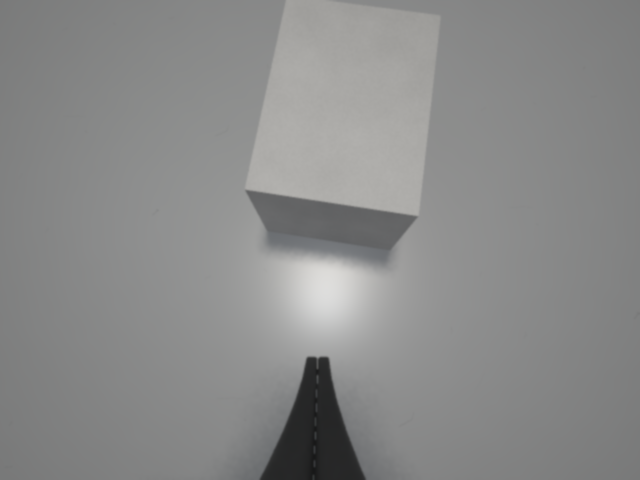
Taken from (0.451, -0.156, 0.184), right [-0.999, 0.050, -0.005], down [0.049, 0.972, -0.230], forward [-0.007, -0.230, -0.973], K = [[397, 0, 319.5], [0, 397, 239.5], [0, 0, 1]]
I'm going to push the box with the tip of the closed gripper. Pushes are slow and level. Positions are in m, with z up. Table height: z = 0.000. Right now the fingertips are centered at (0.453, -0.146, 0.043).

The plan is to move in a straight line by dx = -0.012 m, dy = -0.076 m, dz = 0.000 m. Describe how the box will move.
It slides along with almost no turn.

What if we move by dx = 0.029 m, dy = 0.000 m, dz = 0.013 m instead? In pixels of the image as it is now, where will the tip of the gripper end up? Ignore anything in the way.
(221, 373)
